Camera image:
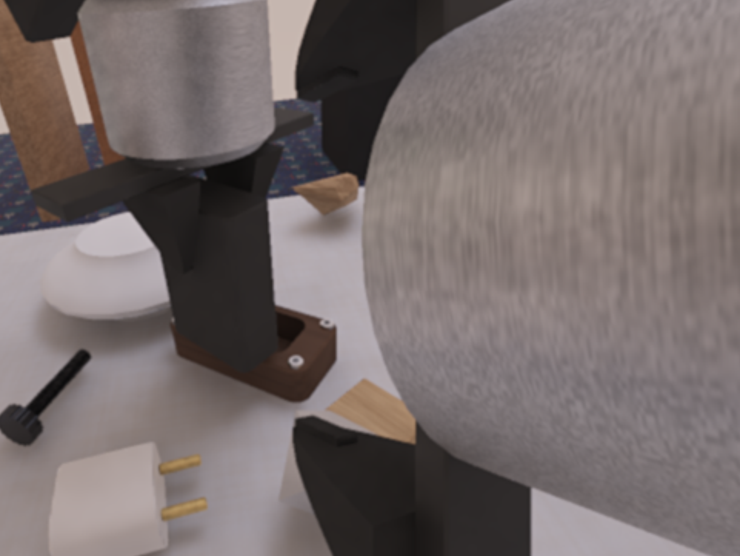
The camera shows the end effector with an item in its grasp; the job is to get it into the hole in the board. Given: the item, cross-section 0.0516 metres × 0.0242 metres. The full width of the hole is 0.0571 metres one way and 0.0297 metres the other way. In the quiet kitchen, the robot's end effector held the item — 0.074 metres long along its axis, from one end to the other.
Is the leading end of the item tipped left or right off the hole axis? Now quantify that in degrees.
left, 1.2 deg
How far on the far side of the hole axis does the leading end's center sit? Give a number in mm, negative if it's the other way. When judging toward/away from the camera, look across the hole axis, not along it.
-15
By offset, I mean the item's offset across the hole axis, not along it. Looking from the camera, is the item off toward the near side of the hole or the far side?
Near side
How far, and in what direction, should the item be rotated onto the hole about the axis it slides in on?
10.0 degrees counterclockwise
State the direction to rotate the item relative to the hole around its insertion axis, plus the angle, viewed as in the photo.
counterclockwise, 10.0°
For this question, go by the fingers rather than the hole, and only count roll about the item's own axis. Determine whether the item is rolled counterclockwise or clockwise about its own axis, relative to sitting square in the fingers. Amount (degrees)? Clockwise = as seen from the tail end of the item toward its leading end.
0.0 deg
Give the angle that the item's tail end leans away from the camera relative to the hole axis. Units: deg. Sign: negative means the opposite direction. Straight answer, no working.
-1.2
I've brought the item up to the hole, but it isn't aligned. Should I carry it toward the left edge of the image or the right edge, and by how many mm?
The right edge, 12 mm
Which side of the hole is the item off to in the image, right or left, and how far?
Left, 12 mm
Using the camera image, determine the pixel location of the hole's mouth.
(247,322)
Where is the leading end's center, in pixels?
(225,338)
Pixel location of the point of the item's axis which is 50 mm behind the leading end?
(212,247)
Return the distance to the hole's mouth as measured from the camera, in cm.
24.7 cm
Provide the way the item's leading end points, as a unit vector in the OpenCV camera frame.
[0.06, 0.85, 0.53]
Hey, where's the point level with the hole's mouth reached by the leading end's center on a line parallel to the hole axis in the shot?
(226,345)
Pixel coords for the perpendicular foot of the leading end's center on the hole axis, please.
(246,316)
